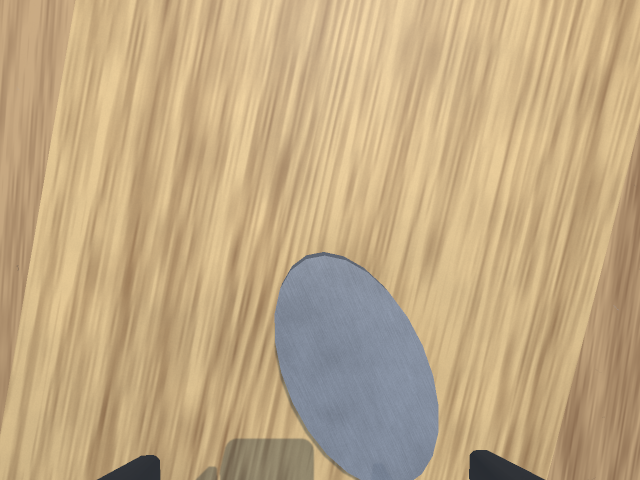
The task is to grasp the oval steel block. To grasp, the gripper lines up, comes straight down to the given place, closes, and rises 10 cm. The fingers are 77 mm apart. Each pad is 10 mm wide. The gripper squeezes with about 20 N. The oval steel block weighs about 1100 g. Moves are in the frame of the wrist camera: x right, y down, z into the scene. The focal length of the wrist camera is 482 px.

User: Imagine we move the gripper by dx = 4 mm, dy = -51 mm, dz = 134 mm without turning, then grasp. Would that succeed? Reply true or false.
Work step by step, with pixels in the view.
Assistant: Open fingertips: (252, 252) and (398, 251)
Their height above the table: 10 mm
Way in: clear.
The fingers overlap it by 9 mm from their tips.
They meet a corner or a slope.
That's too steep for friction to hold.
Answer: false

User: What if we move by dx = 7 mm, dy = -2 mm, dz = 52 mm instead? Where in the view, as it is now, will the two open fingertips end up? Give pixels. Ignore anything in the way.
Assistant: (229, 396) and (444, 393)
